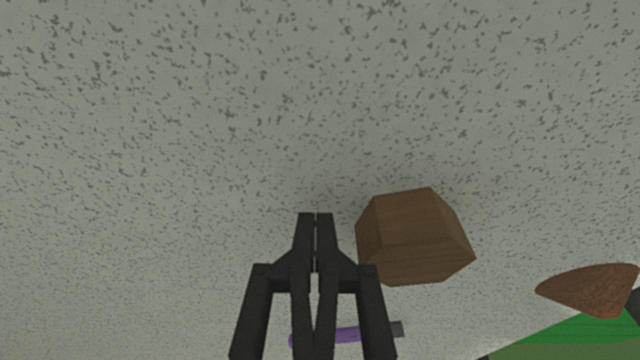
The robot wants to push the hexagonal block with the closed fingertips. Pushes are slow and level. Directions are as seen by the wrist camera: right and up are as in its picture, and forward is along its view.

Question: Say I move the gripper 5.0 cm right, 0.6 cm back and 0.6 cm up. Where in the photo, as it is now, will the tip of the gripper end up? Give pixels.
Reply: [416, 210]

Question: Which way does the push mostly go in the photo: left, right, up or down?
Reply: right

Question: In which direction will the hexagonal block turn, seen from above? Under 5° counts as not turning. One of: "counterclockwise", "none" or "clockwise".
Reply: clockwise

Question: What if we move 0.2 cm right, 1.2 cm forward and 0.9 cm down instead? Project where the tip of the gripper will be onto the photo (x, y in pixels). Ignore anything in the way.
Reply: [319, 233]
